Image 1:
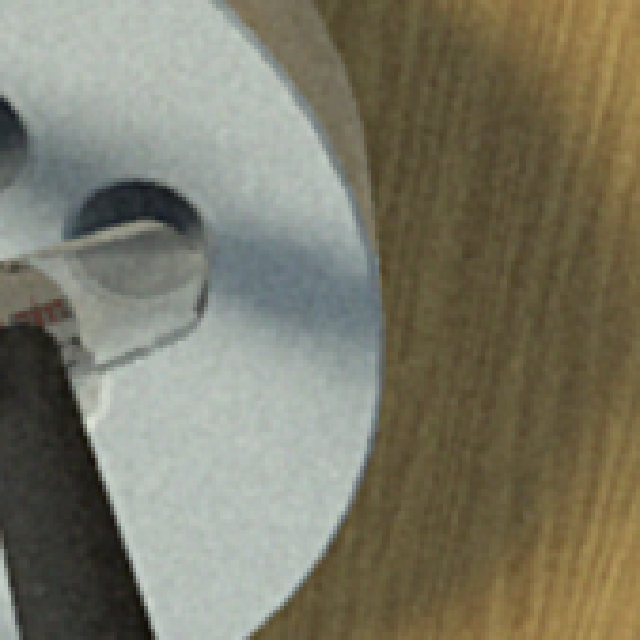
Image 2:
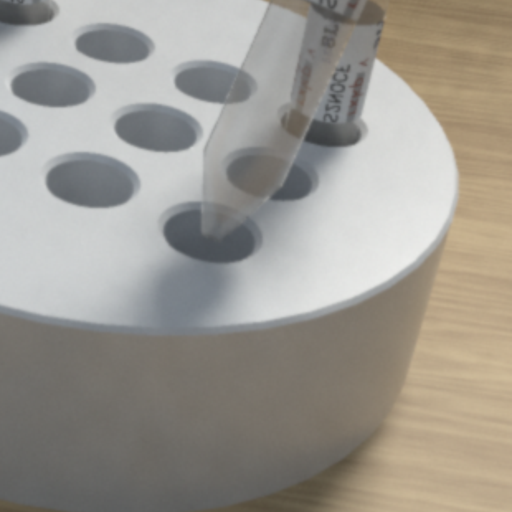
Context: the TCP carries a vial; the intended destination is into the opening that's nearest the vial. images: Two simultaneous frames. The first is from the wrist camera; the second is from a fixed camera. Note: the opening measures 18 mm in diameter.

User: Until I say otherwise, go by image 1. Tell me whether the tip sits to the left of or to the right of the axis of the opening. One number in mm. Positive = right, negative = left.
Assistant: 8
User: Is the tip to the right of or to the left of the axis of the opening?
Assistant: Right
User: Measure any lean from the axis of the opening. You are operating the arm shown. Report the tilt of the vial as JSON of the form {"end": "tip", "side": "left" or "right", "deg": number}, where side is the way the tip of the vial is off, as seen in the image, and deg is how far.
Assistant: {"end": "tip", "side": "right", "deg": 23}
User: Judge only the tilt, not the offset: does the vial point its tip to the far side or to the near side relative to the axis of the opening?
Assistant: Far side
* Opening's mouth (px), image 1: [138, 244]
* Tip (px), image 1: [196, 268]
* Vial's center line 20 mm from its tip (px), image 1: [127, 292]
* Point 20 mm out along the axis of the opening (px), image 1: [124, 320]
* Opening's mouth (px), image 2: [210, 231]
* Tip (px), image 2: [211, 237]
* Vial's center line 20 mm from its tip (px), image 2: [255, 139]
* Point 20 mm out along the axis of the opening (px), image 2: [226, 143]
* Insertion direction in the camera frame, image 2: [-0.10, 0.87, 0.49]
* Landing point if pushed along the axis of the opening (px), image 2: [207, 254]
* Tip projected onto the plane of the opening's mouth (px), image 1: [198, 253]
